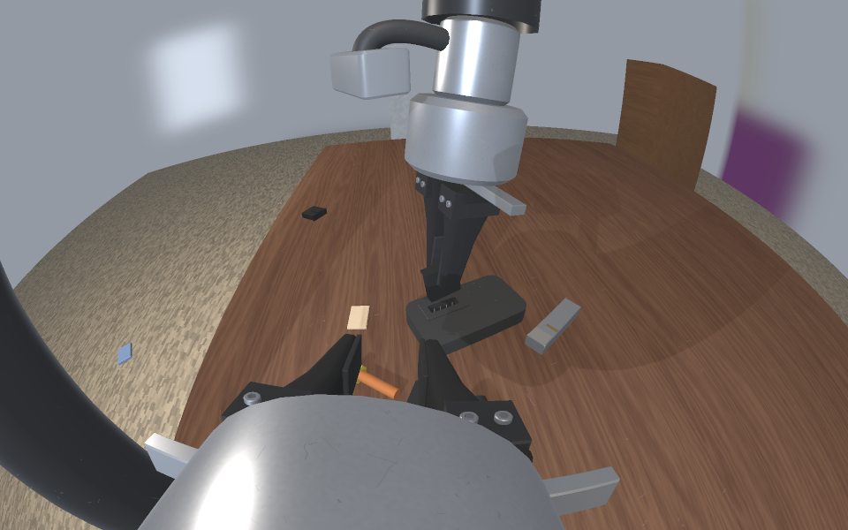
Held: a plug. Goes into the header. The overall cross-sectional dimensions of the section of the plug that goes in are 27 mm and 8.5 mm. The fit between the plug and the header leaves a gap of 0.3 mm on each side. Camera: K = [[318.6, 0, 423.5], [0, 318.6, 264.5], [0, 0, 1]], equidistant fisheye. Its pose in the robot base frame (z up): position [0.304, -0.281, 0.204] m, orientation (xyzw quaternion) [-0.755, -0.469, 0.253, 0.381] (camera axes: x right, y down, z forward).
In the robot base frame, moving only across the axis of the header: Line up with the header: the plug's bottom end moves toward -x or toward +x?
-x
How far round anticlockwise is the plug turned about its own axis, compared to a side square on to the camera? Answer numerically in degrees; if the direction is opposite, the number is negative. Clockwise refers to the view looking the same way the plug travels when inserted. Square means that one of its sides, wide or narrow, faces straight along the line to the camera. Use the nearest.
22
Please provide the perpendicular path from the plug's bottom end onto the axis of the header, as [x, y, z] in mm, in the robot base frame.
[-9.5, 4.9, 0.0]
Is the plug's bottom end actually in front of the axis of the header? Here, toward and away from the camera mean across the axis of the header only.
Yes
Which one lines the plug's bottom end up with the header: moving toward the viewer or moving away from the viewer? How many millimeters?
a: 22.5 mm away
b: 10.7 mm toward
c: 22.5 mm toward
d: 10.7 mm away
d
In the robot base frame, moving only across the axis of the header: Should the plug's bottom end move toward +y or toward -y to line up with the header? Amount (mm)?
+y, 4.9 mm
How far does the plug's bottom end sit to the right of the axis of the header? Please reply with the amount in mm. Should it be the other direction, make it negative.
0.3
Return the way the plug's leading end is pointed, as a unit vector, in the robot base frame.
[0.02, 0.14, -0.99]
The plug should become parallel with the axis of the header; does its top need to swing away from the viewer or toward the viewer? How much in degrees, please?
Away, 3°
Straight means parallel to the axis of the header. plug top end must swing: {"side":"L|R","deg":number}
{"side":"R","deg":7}
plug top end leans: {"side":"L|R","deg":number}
{"side":"L","deg":7}
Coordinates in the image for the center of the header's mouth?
[443, 304]
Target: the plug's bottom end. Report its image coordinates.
[444, 293]
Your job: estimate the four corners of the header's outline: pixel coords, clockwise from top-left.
[426, 306], [454, 296], [459, 302], [431, 312]
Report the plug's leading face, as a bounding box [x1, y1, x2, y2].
[426, 283, 461, 303]
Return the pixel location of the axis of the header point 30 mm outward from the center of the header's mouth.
[444, 277]
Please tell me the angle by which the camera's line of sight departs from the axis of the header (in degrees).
47°
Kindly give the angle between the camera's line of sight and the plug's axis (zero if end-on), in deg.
47°
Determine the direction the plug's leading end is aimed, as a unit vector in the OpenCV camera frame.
[0.16, 0.78, 0.61]
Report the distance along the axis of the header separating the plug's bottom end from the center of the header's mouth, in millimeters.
22.5 mm
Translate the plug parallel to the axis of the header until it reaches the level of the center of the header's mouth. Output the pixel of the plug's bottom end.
[443, 313]
